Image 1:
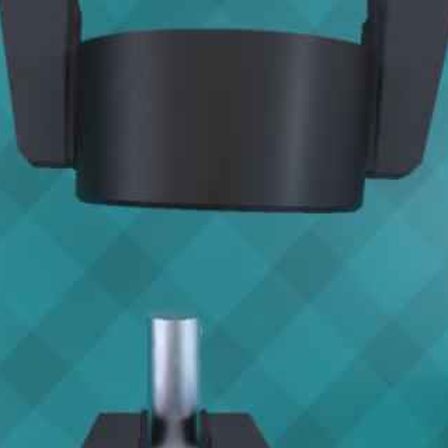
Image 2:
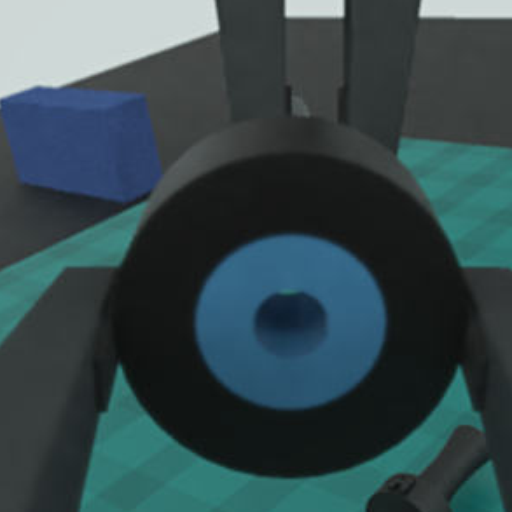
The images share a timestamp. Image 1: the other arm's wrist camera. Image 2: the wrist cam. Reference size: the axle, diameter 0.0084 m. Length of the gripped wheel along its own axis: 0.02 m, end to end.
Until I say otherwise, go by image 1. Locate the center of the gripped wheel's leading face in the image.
(217, 205)
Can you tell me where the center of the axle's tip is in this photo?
(174, 314)
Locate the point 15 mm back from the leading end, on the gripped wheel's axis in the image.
(222, 95)
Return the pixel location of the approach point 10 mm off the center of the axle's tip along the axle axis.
(174, 250)
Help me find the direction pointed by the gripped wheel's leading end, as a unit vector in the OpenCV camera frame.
[-0.03, 0.97, 0.25]
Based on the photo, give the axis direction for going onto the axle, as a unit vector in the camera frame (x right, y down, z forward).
[0.00, 0.96, 0.28]
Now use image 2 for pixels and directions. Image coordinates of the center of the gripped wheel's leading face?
(288, 263)
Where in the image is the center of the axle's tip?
(323, 261)
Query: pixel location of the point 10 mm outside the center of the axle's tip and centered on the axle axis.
(328, 283)
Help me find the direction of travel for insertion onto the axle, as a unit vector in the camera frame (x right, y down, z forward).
[-0.05, -0.29, 0.95]
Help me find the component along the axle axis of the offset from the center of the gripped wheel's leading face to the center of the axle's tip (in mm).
17.0
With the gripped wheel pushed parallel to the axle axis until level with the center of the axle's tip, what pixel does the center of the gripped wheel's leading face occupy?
(283, 227)
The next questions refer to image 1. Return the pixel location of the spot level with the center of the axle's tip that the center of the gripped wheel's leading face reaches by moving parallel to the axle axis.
(215, 322)
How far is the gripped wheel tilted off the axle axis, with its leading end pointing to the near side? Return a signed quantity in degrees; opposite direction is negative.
2
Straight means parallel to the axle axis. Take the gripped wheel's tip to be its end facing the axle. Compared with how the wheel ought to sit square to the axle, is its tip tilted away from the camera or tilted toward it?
Toward it
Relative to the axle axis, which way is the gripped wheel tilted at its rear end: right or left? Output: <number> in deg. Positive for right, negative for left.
2
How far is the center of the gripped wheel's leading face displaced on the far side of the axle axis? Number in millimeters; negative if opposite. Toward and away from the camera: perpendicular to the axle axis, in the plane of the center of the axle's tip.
-5.2
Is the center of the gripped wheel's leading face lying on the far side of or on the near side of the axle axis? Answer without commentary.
near side
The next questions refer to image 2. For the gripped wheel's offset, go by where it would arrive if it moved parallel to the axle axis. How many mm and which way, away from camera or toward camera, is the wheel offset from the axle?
6.5 mm toward the camera.
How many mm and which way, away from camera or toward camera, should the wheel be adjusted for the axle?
6.5 mm away from the camera.
